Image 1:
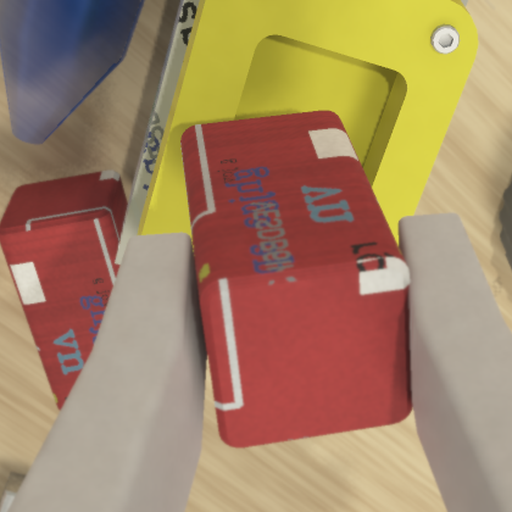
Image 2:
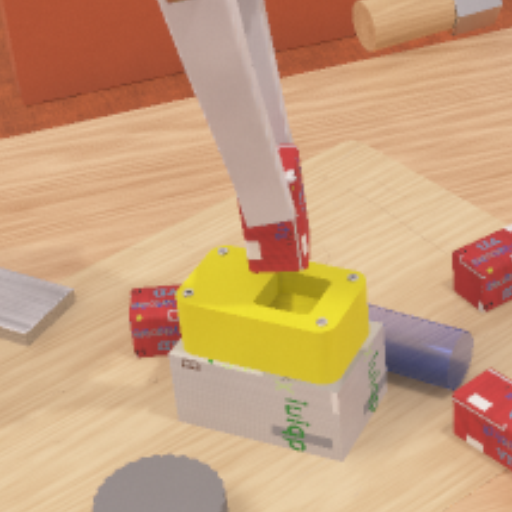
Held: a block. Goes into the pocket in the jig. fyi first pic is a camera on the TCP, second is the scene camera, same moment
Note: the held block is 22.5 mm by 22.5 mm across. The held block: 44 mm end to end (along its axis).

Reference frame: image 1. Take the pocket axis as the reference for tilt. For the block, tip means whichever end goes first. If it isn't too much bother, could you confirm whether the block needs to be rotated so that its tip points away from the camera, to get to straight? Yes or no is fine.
Yes

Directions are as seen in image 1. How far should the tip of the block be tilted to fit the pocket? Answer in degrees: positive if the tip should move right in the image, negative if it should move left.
+6°

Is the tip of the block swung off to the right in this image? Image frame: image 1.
No.

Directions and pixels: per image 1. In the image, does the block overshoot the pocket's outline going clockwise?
No.

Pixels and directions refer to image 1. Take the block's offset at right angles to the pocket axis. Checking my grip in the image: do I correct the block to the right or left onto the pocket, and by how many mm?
Right, 7.7 mm

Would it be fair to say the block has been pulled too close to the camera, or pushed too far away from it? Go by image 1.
pushed

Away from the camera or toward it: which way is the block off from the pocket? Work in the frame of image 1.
away
